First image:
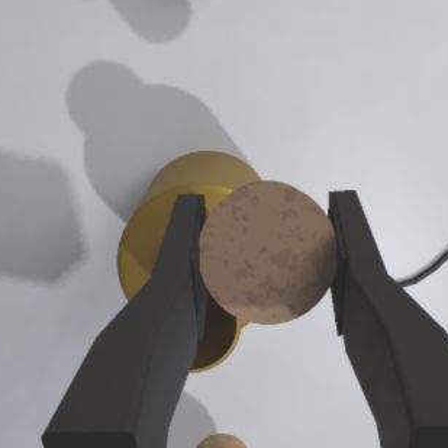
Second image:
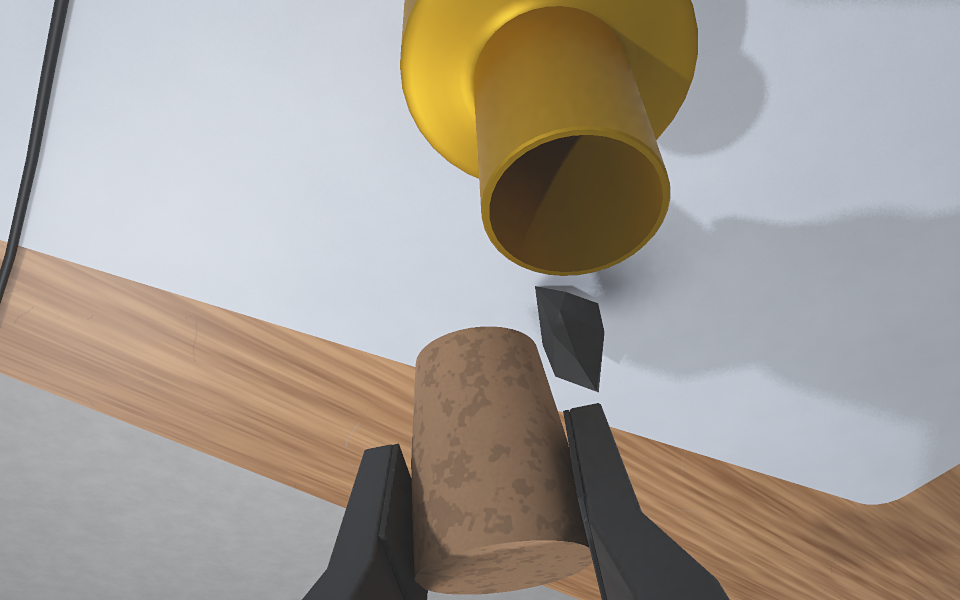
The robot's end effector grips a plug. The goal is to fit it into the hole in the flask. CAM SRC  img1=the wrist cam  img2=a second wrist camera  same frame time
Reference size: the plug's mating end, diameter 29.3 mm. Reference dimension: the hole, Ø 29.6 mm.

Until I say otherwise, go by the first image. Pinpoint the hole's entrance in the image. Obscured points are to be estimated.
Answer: (188, 324)
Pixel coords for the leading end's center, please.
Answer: (267, 226)
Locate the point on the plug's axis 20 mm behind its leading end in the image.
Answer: (267, 237)
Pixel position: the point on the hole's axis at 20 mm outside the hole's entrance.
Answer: (182, 362)
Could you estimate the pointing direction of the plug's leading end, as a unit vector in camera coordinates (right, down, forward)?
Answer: [0.01, 0.08, 1.00]
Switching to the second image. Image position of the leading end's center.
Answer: (477, 359)
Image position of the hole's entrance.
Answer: (575, 208)
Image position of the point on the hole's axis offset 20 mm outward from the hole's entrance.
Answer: (591, 291)
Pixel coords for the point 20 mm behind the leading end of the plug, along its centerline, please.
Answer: (489, 452)
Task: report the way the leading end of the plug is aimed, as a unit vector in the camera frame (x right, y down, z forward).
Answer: [-0.12, -0.82, 0.56]
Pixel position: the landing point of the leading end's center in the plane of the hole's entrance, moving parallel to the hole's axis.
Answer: (476, 349)
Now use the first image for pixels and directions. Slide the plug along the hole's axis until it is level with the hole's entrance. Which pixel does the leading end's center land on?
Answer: (266, 223)
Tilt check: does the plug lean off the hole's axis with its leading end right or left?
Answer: right
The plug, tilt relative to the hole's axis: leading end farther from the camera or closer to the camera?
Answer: farther
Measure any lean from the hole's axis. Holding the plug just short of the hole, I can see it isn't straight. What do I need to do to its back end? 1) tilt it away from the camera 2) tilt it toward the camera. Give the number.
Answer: 1
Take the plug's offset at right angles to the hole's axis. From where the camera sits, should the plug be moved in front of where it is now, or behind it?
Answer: behind
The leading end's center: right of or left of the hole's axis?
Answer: right
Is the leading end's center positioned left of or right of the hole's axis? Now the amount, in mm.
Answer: 22.1 mm right
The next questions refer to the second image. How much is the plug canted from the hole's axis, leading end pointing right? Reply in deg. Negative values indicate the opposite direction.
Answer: -4
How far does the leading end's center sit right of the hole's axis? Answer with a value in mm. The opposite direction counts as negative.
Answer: -21.0
